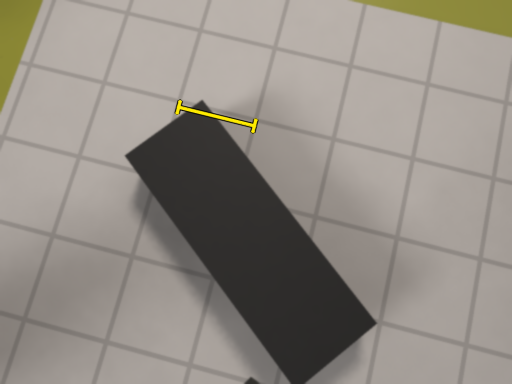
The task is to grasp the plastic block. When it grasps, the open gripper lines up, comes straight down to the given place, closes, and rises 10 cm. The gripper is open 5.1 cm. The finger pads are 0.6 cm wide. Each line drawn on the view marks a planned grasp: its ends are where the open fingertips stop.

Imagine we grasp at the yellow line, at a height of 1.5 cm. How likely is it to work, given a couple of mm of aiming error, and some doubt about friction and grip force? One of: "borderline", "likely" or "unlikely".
unlikely

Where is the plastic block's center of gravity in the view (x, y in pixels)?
(247, 237)
